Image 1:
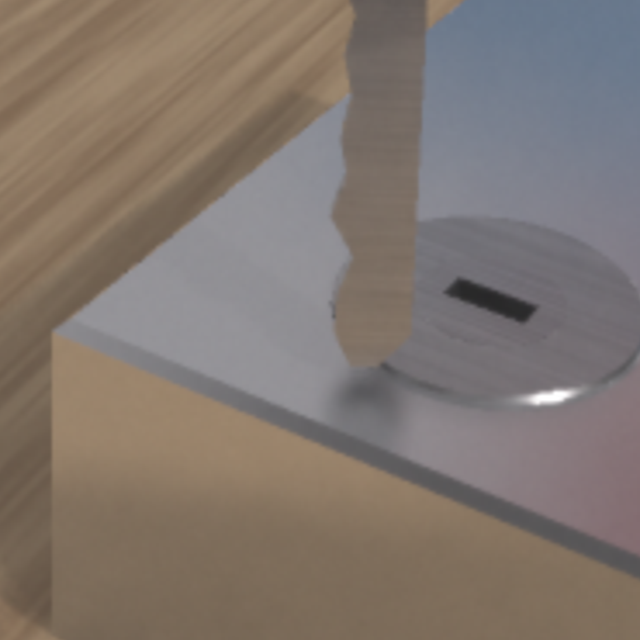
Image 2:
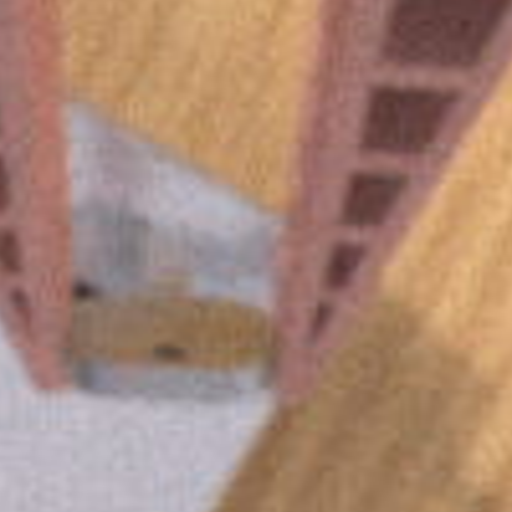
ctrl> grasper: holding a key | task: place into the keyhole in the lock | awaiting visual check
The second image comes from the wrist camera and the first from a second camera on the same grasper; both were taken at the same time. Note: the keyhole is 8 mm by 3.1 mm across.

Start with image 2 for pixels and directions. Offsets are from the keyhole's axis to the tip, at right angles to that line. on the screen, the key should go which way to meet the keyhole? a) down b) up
a

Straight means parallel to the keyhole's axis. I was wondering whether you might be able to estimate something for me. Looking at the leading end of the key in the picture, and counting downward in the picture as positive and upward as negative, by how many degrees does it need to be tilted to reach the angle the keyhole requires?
+11.5°

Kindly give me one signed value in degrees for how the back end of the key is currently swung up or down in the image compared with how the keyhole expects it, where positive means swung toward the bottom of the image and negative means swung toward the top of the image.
+11.5°

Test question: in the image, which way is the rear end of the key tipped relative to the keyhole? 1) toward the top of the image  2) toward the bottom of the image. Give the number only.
2

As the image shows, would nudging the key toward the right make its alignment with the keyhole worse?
Yes

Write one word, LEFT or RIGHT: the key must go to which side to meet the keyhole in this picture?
LEFT

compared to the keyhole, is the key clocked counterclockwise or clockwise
counterclockwise
